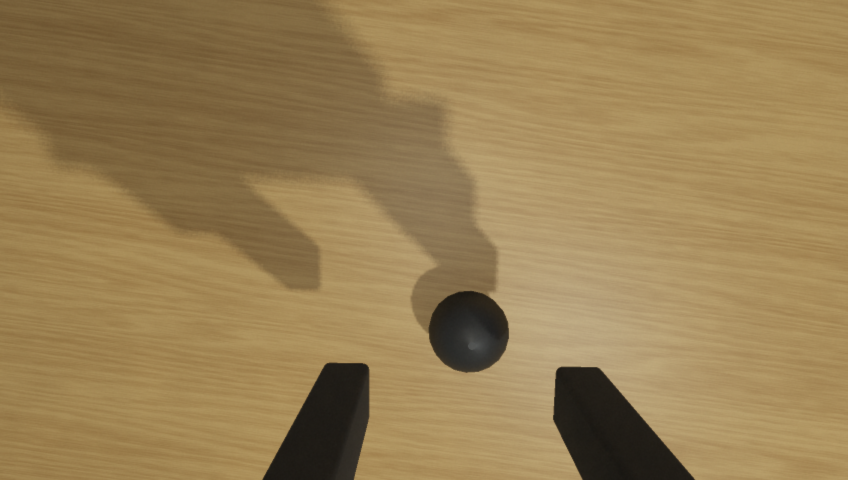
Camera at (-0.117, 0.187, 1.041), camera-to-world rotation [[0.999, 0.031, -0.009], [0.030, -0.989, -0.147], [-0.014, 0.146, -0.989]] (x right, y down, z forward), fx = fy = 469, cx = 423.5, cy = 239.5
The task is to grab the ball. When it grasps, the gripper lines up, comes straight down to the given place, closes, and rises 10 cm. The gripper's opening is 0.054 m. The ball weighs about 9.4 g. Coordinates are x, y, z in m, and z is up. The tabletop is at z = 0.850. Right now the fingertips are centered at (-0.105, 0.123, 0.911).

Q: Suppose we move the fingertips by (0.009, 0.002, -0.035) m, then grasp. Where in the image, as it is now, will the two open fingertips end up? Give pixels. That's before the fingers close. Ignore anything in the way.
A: (405, 343) and (553, 345)

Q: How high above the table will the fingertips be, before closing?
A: 0.026 m

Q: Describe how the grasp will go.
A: It slips out of the fingers as they lift.
